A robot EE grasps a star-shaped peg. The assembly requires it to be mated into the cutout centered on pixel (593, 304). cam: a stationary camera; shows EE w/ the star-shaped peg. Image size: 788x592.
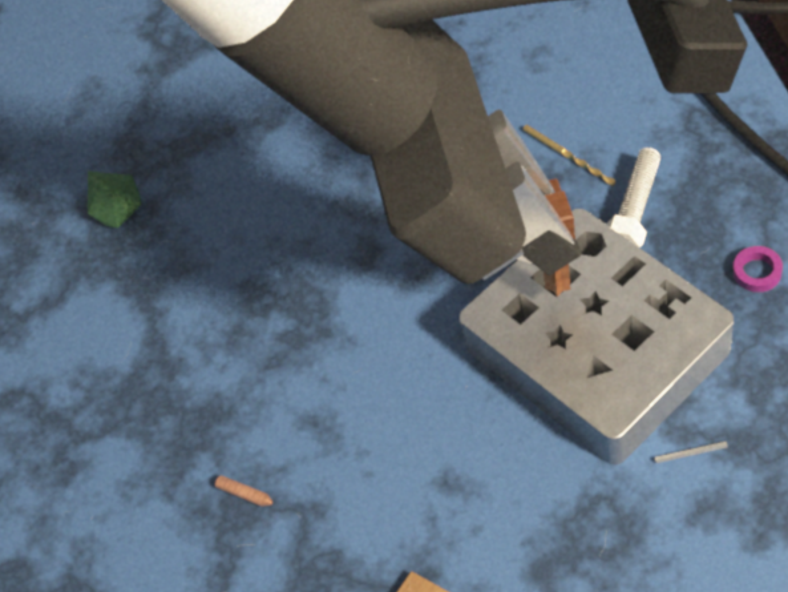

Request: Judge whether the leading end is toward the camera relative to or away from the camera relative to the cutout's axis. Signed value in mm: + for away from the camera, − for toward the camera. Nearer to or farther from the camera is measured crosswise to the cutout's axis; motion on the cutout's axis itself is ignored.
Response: 2.9
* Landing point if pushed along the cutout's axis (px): [560, 302]
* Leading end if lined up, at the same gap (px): [592, 288]
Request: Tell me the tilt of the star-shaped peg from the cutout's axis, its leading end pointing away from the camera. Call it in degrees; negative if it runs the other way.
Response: -2
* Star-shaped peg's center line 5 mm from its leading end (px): [557, 280]
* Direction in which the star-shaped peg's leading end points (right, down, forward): [0.04, 0.49, 0.87]
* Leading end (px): [558, 286]
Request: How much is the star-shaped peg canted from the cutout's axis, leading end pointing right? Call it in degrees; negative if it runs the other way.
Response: -1
